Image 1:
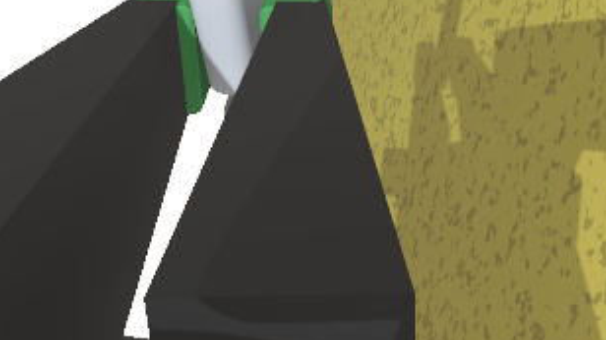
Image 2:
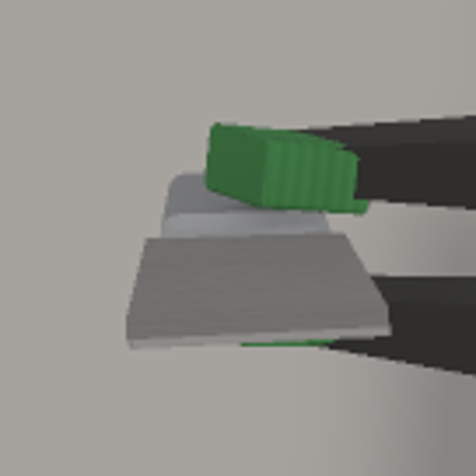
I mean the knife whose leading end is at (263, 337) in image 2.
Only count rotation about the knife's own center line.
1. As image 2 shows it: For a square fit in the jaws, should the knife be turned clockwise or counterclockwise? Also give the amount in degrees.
clockwise, 9 deg

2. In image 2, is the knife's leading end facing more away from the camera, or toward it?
toward
